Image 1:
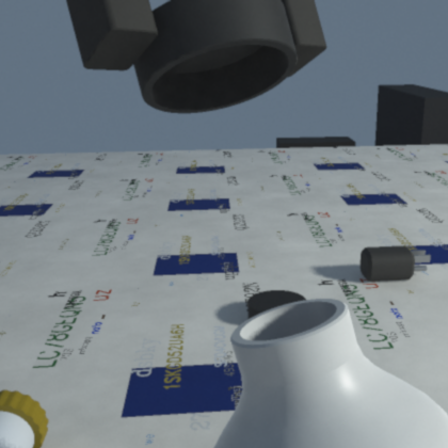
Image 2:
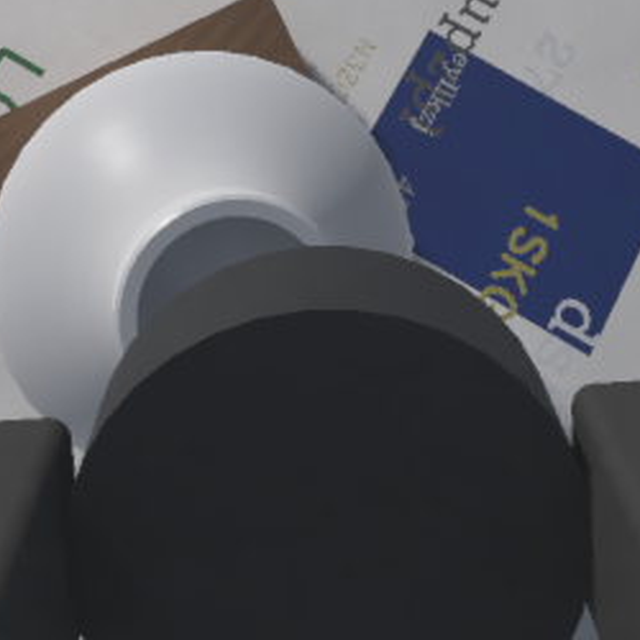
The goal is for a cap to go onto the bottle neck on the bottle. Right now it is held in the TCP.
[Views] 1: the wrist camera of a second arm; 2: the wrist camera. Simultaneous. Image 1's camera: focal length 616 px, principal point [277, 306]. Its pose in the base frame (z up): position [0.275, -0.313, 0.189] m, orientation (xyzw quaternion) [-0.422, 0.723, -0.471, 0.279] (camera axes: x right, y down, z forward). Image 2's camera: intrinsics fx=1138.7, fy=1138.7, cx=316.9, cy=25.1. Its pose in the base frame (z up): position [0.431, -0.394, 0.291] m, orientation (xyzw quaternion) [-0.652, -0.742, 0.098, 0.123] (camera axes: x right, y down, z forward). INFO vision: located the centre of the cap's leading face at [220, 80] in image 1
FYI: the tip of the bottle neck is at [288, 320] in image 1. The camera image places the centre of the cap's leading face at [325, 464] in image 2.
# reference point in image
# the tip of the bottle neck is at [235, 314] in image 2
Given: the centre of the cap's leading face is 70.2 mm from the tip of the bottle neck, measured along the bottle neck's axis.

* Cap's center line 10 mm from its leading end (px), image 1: [211, 45]
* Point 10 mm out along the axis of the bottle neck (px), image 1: [279, 289]
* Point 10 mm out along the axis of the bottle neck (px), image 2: [243, 328]
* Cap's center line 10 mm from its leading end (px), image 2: [328, 530]
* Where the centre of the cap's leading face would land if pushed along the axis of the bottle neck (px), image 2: [235, 312]
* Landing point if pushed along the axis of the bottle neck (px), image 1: [288, 320]

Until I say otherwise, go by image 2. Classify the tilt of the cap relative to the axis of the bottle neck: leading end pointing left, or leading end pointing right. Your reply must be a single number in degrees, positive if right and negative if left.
10

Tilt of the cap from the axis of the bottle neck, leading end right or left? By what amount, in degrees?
Right, 10°

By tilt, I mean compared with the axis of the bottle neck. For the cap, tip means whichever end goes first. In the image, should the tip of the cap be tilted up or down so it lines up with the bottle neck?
down

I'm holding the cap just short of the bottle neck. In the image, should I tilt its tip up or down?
Down

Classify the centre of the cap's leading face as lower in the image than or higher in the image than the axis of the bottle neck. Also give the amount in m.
0.000 m

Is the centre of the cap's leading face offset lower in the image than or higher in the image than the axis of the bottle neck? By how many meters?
0.000 m

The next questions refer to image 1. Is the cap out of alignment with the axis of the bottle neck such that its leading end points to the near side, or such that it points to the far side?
Near side
